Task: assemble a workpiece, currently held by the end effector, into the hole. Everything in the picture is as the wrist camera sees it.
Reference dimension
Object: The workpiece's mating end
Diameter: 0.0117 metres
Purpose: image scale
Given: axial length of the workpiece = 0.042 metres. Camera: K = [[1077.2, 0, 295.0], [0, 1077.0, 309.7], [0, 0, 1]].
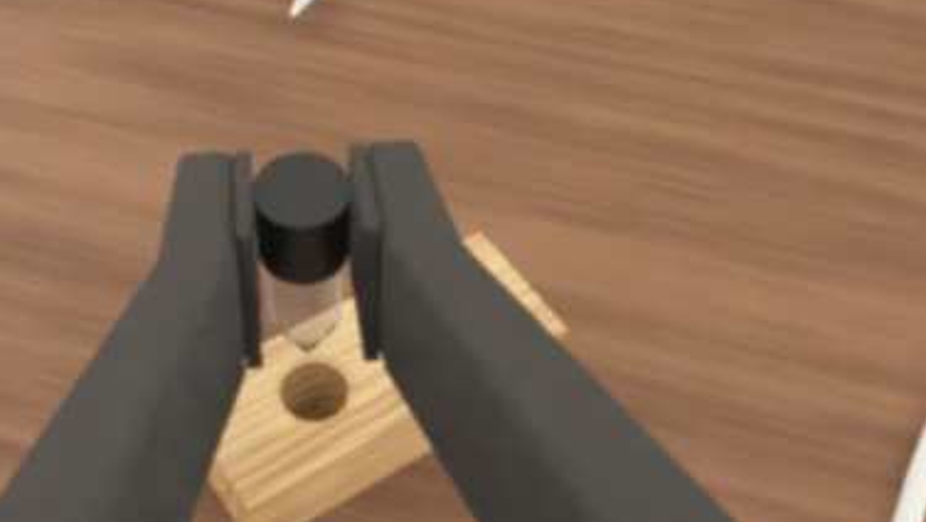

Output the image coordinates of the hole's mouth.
(314,388)
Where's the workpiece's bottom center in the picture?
(307,345)
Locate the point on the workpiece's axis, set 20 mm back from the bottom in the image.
(304,278)
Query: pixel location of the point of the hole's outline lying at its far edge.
(313,358)
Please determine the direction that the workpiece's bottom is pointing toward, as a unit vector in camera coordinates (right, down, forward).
[0.03, 0.56, 0.83]
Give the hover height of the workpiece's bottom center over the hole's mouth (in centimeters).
1.21
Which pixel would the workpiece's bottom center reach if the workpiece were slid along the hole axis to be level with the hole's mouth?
(308,381)
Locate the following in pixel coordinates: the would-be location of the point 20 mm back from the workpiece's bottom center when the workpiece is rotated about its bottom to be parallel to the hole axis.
(305,278)
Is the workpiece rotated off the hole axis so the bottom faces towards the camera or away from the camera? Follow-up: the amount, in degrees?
0.0 degrees
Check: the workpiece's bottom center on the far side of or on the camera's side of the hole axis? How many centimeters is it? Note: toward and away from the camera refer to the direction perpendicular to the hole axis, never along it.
0.15 cm to the far side
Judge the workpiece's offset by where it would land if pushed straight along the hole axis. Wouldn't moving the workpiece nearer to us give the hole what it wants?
Yes
